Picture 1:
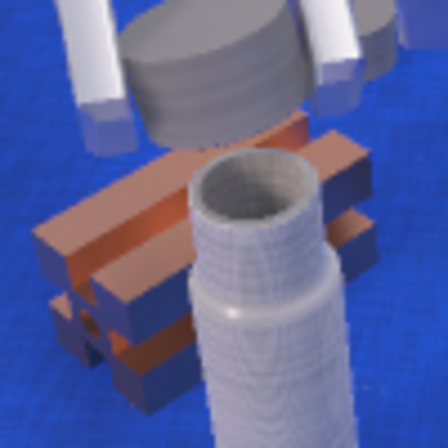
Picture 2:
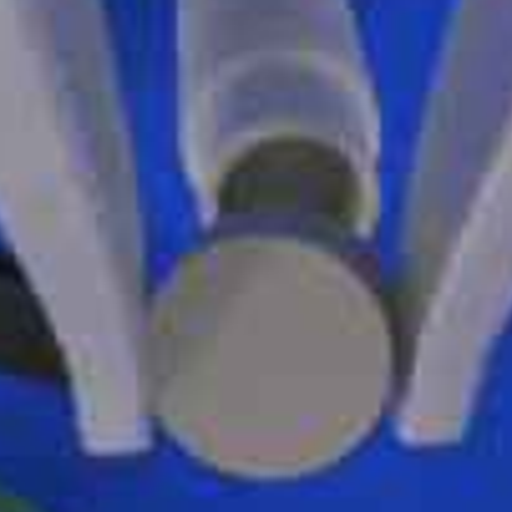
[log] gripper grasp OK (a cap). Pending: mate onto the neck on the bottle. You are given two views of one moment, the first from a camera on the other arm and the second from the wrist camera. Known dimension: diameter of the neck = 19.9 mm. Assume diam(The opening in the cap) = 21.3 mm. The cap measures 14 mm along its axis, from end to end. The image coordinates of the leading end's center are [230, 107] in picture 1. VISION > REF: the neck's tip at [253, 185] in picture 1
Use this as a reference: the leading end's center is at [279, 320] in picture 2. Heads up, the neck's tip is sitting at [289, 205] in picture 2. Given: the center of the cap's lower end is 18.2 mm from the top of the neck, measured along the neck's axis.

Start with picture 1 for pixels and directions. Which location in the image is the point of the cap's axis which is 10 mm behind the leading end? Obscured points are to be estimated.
[208, 45]
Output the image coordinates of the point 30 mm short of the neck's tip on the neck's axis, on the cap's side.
[231, 19]
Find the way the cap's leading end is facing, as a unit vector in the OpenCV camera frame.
[0.22, 0.85, 0.48]
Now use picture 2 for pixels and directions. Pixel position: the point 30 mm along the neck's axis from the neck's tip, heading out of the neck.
[309, 338]
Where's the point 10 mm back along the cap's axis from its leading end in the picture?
[269, 348]
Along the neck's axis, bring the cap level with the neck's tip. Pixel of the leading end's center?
[270, 242]
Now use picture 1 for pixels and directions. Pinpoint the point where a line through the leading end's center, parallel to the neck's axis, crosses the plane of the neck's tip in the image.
[243, 205]
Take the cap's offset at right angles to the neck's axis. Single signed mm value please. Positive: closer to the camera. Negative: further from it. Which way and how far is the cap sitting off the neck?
4.5
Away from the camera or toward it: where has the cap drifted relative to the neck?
Toward it
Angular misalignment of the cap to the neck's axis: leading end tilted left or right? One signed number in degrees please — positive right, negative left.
10
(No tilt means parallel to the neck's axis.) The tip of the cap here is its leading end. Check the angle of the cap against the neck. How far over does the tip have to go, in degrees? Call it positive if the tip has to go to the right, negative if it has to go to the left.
-10°
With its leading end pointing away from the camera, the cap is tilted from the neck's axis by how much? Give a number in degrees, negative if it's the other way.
-12
